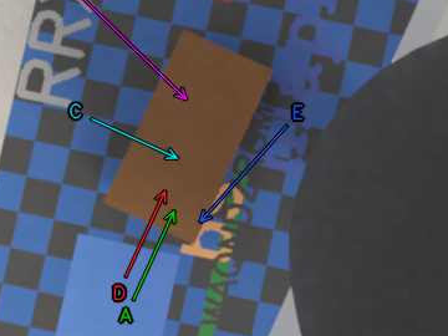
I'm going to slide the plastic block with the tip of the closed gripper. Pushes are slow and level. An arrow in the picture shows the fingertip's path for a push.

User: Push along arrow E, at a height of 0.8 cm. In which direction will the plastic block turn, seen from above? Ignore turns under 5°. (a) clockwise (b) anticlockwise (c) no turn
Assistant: a
